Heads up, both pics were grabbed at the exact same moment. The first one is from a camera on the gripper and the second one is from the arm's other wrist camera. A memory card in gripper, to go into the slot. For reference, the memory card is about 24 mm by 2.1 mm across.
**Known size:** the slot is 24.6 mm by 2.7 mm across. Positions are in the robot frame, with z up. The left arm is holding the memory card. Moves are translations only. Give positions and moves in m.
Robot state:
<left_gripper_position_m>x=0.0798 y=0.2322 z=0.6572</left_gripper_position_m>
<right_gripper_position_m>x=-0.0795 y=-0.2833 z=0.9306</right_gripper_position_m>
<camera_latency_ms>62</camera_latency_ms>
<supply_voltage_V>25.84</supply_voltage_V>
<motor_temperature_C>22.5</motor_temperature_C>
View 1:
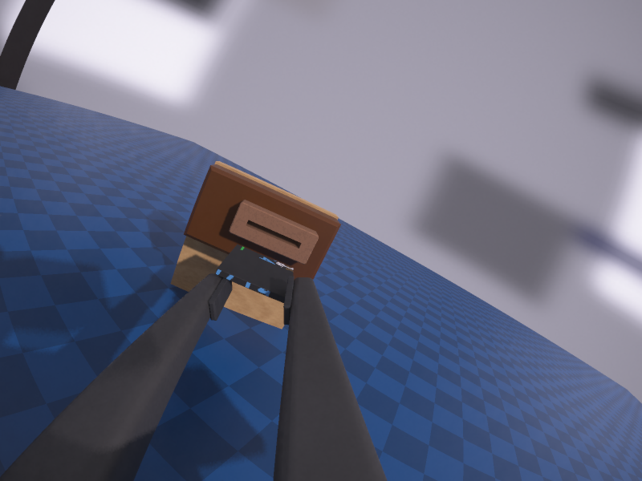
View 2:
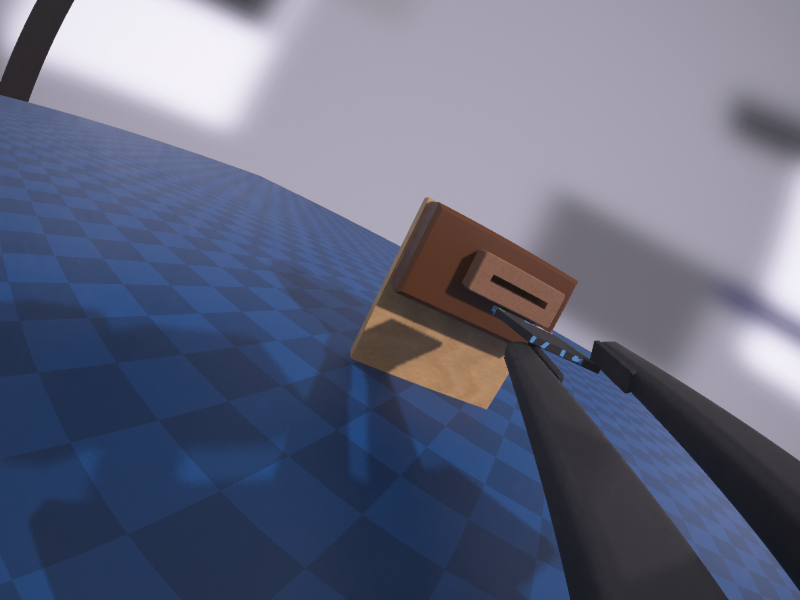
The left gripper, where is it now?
x=0.0798 y=0.2322 z=0.6572
